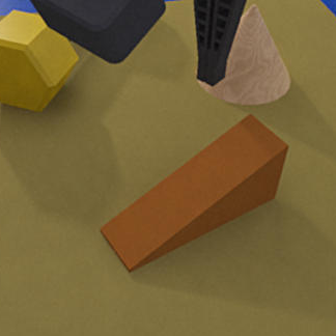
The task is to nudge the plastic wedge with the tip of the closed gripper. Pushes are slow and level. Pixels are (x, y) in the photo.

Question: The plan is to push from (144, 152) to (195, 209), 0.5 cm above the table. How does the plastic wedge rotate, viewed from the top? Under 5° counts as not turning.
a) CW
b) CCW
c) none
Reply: b
